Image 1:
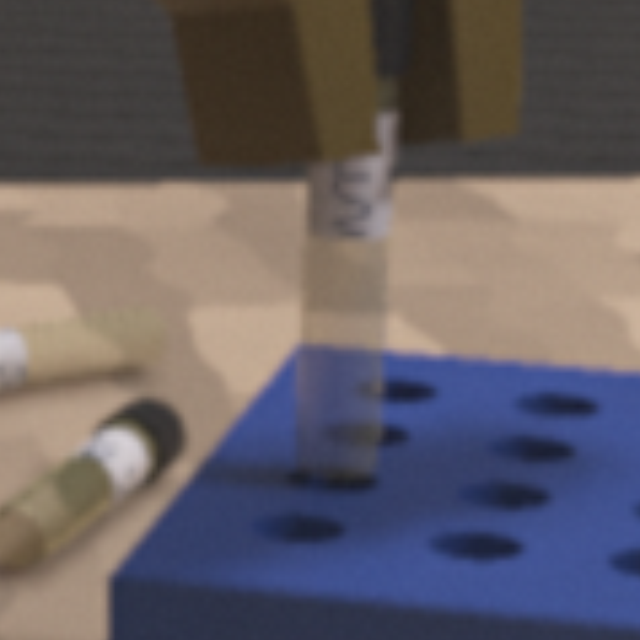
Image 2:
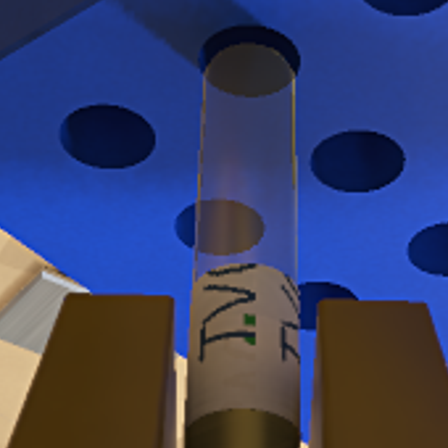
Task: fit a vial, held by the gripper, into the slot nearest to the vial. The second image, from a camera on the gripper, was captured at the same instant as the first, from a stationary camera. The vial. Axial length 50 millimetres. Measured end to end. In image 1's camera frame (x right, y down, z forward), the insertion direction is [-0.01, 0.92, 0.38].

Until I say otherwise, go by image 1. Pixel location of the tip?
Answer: x=334, y=468
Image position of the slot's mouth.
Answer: x=332, y=479
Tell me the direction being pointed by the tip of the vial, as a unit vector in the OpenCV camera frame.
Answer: [-0.02, 0.93, 0.37]
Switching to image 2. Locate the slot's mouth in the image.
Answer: x=249, y=61
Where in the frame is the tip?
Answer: x=249, y=72
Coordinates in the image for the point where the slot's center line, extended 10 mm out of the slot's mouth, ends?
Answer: x=246, y=143
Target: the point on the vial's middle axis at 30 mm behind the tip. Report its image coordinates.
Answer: x=243, y=357
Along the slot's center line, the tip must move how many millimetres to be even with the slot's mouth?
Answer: 1.2 mm
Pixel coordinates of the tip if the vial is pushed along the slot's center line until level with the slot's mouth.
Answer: x=249, y=63
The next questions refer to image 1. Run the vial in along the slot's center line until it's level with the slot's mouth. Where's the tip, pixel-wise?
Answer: x=334, y=480
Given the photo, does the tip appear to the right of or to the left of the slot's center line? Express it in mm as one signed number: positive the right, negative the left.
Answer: +0.1
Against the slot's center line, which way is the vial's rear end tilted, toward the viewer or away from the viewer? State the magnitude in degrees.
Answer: Away, 1°
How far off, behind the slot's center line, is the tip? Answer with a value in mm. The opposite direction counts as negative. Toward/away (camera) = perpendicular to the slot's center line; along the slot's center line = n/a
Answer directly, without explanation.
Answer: -0.1
